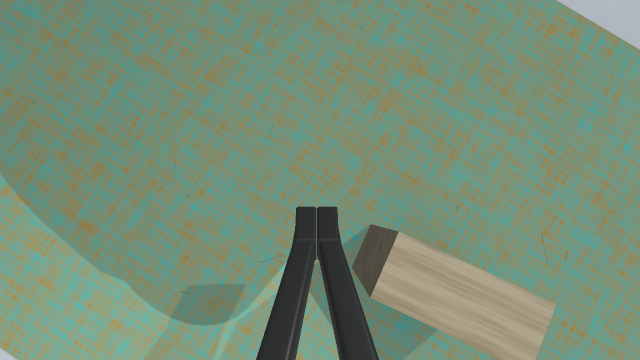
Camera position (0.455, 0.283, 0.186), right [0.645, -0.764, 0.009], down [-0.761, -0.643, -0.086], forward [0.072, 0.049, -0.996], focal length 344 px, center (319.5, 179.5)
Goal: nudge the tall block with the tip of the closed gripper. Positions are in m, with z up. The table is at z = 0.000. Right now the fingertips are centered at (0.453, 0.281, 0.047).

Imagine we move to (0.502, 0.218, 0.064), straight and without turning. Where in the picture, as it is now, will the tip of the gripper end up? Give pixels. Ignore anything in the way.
(544, 226)

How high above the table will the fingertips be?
0.064 m

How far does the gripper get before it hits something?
About 0.006 m

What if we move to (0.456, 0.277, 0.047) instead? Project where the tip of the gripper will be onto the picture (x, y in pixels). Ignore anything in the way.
(329, 218)

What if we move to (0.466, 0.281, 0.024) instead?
(335, 194)

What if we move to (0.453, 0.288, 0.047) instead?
(302, 205)

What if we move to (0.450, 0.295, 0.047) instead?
(285, 200)
